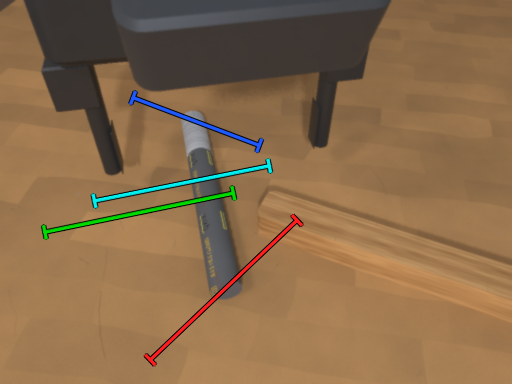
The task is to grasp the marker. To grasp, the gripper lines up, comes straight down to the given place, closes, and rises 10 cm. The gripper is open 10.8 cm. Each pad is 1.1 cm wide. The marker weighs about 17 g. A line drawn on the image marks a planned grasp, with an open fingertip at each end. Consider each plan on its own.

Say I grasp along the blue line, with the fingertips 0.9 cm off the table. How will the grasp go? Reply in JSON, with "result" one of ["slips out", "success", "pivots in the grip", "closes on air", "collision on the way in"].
{"result": "slips out"}

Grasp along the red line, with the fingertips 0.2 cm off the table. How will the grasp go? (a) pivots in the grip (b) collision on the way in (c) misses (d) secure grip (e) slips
b

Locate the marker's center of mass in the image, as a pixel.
[206, 189]
